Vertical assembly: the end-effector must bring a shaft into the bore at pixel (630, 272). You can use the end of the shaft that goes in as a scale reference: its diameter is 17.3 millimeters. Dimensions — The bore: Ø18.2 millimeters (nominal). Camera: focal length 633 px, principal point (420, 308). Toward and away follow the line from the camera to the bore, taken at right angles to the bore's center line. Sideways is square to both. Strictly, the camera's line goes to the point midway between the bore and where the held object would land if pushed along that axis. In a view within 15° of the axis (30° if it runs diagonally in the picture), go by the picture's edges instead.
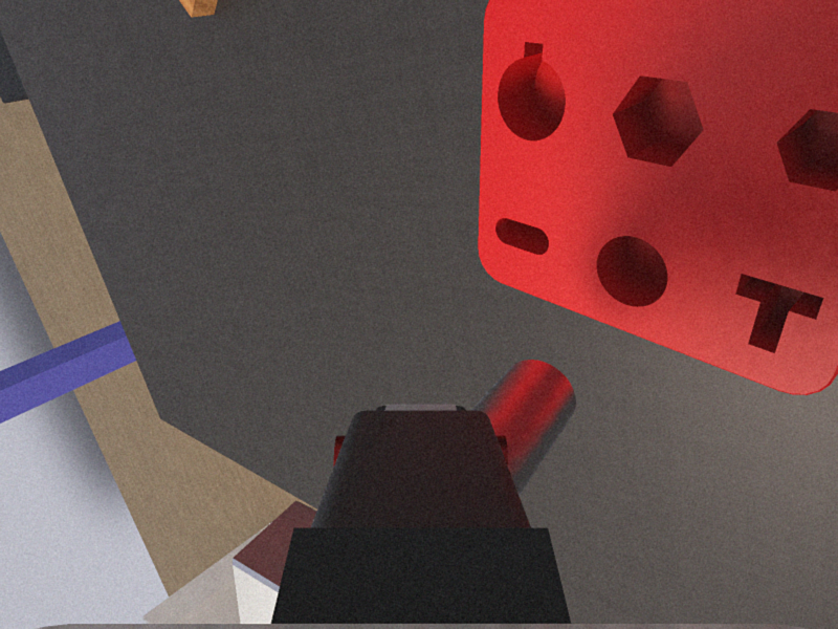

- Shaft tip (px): (538, 394)
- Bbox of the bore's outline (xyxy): [596, 236, 667, 306]
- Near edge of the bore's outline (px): (656, 250)
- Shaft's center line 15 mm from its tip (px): (511, 429)
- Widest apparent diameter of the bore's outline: 77 px
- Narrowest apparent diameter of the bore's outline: 64 px
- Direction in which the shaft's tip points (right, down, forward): [0.52, -0.37, 0.77]
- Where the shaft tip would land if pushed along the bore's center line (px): (612, 331)
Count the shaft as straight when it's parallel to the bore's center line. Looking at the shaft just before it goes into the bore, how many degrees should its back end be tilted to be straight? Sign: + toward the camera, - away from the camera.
-11.2°
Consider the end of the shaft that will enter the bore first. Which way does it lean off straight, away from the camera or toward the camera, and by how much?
Away from the camera, 11.2°
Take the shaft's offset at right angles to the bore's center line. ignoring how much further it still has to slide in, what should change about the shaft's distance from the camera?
make it closer
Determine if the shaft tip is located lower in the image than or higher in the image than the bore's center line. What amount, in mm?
Lower, 8.5 mm
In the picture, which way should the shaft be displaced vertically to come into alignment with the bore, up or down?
Up
